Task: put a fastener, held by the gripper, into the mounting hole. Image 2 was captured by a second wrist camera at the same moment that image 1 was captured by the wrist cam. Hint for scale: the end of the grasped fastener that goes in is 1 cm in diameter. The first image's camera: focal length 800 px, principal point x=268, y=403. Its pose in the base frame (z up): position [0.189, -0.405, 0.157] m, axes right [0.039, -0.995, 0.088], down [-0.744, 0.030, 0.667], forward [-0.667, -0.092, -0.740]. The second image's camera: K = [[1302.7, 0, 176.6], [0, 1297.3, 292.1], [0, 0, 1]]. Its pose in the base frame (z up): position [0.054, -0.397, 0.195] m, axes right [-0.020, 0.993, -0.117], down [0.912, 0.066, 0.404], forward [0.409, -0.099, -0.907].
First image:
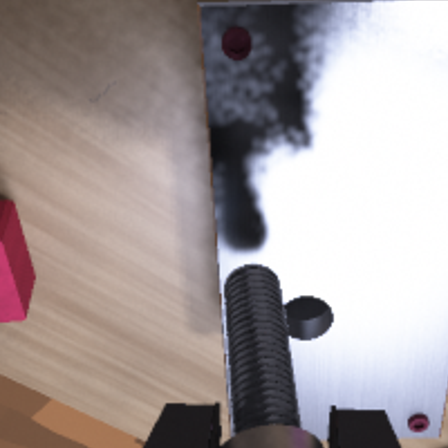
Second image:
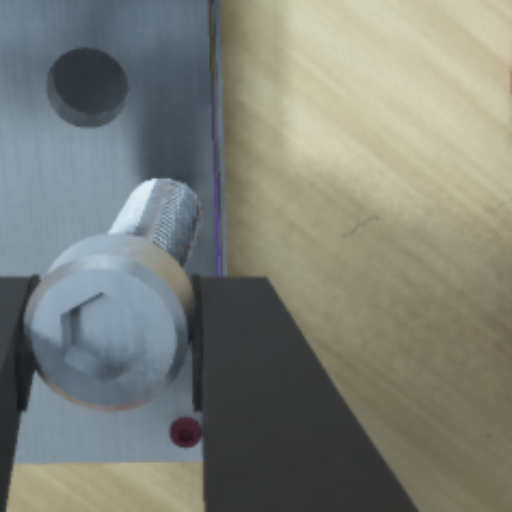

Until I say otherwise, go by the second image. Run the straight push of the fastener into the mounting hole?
Not yet. Tilt the fastener's back end 6 degrees right and 5 degrees farther from the camera, pivoting on its tip. Shift the fastener 13.3 mm left and 10.8 mm closer to the camera. Then slide it straight in.
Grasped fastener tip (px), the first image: x=252, y=284
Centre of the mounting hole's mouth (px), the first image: x=306, y=318
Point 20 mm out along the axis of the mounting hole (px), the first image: x=311, y=387
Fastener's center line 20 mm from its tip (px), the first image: x=260, y=369
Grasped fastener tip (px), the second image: x=164, y=215
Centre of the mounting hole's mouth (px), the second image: x=87, y=88
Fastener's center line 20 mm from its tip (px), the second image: x=142, y=259
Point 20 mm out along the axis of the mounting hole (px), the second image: x=69, y=133
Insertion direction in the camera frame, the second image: [0.04, -0.40, 0.91]
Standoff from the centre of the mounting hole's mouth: 9.4 mm
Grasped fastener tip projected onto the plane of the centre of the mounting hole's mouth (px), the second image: x=167, y=190
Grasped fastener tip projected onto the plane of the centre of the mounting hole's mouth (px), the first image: x=252, y=255
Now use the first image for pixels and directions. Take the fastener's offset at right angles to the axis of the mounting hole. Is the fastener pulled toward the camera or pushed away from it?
pulled
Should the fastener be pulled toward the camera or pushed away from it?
pushed
